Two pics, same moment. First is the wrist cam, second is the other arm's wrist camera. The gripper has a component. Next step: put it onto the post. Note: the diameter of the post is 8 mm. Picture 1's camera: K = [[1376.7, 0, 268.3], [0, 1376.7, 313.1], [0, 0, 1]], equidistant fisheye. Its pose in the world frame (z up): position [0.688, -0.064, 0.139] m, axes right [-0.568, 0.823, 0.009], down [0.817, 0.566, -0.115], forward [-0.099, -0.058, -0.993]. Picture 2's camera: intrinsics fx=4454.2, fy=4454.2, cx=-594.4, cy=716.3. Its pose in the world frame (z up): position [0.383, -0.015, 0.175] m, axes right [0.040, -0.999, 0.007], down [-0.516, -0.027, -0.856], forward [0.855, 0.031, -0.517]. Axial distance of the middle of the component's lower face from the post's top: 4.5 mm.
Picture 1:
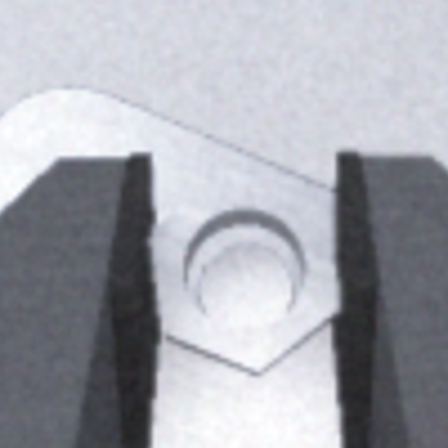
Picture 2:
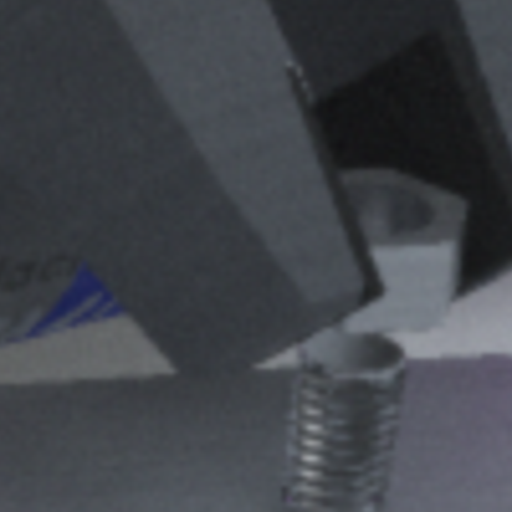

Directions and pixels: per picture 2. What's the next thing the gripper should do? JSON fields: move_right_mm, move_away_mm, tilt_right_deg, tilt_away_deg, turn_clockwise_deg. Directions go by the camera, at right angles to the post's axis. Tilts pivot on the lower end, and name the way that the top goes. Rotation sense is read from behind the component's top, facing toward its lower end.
{"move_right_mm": 0.0, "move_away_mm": 0.0, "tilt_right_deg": 0, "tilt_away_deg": 0, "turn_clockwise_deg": 0}
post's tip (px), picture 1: [245, 290]
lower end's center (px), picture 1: [245, 282]
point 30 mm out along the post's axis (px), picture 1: [241, 221]
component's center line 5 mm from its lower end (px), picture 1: [244, 272]
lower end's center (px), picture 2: [360, 294]
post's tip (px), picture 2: [353, 350]
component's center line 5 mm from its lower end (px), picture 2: [369, 231]
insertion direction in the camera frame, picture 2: [-0.01, 0.86, 0.52]
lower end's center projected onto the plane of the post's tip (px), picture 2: [353, 349]
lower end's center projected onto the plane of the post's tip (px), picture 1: [245, 290]
